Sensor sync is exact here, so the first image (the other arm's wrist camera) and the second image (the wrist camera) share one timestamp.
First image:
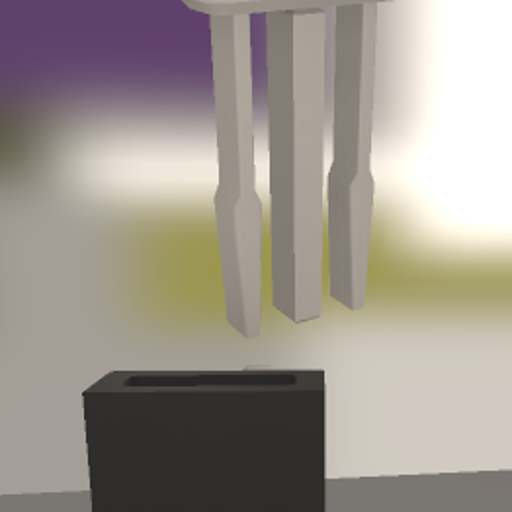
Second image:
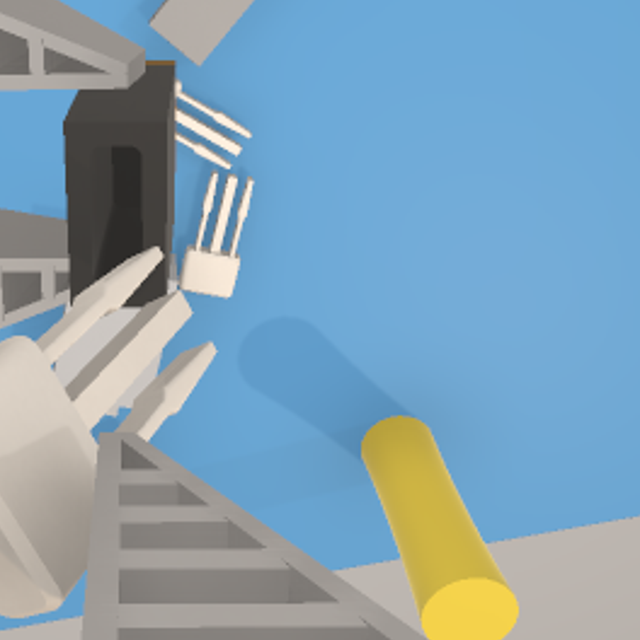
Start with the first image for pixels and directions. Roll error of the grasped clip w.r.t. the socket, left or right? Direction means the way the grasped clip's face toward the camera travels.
Right
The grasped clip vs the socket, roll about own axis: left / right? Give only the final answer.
Right
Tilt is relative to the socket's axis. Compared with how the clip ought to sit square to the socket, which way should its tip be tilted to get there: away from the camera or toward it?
Toward it
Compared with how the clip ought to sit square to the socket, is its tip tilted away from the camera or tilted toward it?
Away from the camera
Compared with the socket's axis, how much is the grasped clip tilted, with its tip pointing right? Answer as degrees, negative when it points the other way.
0.6
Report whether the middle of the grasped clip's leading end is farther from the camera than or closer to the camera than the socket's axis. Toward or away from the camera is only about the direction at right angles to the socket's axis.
Farther
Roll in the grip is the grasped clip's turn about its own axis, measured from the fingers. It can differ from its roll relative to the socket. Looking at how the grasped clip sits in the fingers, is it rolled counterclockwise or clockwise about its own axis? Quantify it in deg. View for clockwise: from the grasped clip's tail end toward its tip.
Counterclockwise, 31.7°
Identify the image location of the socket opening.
(210, 380)
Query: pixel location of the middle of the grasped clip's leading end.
(296, 314)
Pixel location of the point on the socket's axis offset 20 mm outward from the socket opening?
(202, 172)
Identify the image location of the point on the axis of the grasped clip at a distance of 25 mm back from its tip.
(295, 59)
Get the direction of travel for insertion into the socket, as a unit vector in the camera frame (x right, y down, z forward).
[0.01, 0.96, 0.28]
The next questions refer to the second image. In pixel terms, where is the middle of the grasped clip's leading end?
(171, 306)
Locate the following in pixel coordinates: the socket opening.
(116, 218)
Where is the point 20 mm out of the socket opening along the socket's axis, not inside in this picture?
(100, 284)
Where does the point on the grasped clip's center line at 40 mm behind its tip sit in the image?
(3, 487)
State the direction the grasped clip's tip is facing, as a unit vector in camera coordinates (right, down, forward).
[0.42, -0.44, 0.80]
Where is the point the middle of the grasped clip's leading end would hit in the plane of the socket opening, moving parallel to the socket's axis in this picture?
(173, 286)
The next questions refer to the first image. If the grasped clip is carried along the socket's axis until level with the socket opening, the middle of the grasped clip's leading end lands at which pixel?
(297, 368)
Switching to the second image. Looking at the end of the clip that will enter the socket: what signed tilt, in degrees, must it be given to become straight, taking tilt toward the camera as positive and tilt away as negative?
-3.6°
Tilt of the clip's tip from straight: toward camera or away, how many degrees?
Toward, 3.6°
